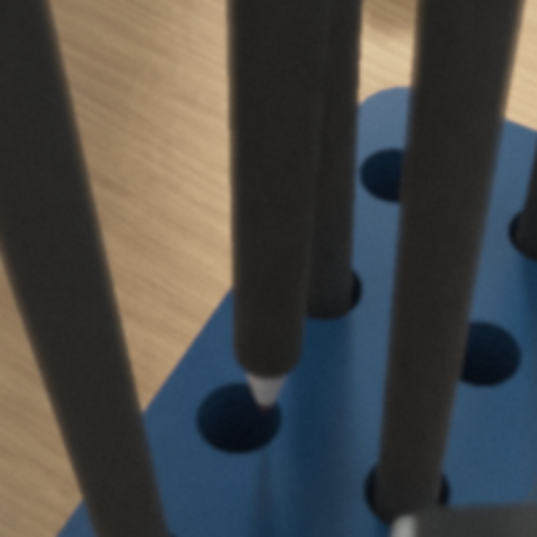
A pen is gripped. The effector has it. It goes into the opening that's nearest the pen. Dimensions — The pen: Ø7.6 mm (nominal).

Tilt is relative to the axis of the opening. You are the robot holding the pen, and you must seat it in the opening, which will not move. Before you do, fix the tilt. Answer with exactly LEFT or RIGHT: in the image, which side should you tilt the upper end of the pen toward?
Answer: LEFT
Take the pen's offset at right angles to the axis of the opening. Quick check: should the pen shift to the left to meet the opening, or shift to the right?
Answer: It should shift to the left.
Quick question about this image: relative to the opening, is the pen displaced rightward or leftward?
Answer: It's displaced rightward.
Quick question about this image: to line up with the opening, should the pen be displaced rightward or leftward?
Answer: It should be displaced leftward.
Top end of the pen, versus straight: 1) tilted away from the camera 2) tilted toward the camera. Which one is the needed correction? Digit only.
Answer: 1
